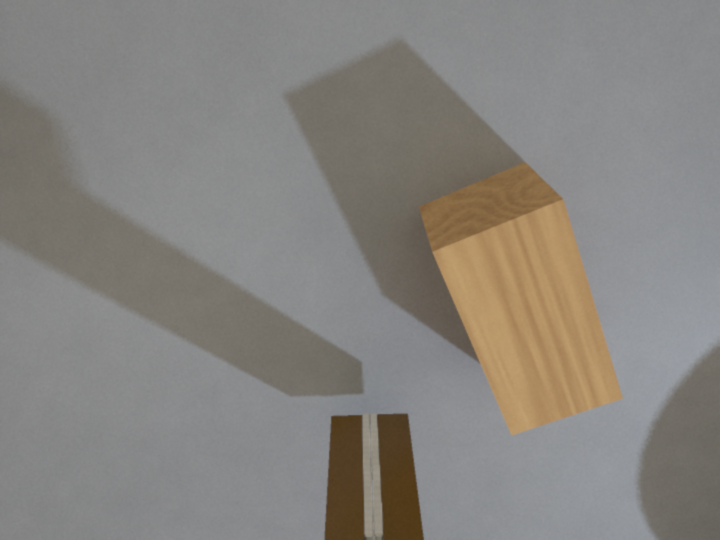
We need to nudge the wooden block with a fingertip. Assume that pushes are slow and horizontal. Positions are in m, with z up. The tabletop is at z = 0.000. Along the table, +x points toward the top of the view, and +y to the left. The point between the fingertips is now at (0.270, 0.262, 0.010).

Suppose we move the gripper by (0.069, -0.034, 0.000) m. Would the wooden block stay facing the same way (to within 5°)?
No.
